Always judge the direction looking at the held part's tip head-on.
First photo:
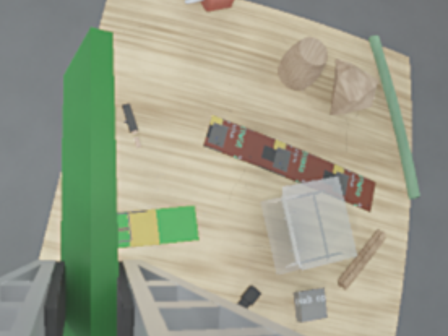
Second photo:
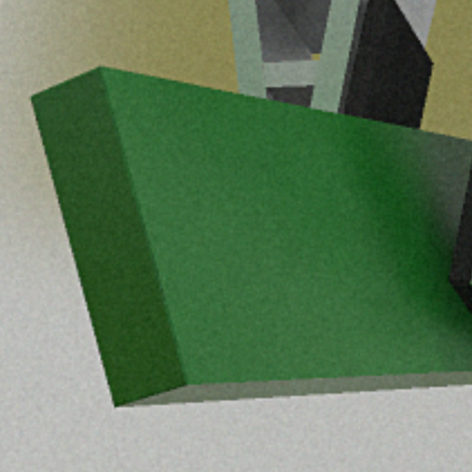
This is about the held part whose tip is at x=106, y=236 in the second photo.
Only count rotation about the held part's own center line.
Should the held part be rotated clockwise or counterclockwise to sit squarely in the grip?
clockwise
